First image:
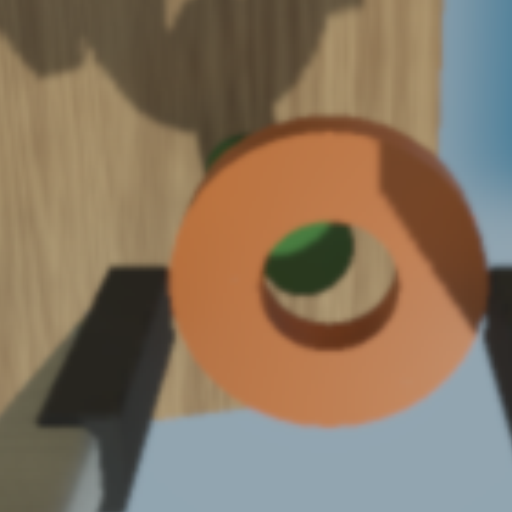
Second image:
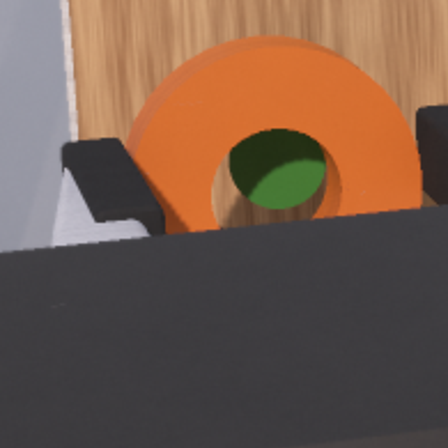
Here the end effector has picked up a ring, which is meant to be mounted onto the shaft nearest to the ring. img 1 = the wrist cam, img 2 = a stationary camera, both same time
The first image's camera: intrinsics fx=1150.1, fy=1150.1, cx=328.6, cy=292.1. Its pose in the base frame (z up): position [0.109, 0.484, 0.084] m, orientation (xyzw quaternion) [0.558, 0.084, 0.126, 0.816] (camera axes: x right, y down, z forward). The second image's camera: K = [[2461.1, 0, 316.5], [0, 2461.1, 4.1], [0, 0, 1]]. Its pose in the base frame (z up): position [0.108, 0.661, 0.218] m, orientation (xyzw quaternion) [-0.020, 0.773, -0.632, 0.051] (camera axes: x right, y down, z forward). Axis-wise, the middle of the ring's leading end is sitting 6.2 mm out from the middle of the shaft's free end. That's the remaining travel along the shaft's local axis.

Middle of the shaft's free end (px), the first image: x=307, y=250
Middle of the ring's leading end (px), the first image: x=329, y=261
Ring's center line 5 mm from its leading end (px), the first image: x=329, y=276
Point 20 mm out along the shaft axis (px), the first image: x=353, y=305
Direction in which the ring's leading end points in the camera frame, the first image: [0.00, -0.39, 0.92]
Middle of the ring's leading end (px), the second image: x=264, y=178
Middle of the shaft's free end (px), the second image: x=276, y=162
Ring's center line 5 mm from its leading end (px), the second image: x=271, y=187
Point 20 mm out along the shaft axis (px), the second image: x=262, y=203
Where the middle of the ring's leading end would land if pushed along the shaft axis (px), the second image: x=268, y=166
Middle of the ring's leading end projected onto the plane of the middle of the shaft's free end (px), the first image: x=315, y=246

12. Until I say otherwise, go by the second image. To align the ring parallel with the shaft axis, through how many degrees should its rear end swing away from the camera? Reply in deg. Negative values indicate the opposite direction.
+7

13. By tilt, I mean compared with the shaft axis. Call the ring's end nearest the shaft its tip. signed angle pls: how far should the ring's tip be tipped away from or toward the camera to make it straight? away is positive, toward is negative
-7°

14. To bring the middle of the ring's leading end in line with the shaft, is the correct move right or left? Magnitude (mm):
Right, 0.8 mm

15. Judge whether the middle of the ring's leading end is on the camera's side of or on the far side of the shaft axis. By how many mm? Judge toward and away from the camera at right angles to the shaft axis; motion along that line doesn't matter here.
Far side, 0.9 mm

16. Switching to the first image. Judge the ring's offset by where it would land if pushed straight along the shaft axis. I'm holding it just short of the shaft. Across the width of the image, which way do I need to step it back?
To the left.

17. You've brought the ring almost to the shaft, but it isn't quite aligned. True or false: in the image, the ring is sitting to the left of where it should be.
False

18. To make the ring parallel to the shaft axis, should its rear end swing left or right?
Right

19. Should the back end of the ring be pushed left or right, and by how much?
Right, 16°
